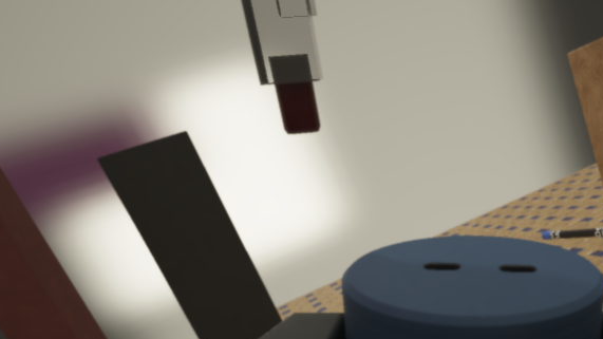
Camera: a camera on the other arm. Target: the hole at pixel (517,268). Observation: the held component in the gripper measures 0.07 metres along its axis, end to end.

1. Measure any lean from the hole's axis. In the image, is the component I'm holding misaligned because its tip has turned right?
Yes

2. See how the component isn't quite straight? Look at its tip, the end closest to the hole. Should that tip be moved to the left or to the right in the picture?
Left

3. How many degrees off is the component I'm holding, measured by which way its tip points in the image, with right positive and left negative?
5°

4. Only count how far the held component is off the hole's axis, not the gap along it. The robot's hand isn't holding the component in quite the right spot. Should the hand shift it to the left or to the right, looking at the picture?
It should shift it to the right.

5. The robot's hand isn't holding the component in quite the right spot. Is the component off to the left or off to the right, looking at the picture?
It's off to the left.

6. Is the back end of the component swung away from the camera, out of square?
No

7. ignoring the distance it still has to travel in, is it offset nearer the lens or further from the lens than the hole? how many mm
further from the lens, 4.0 mm
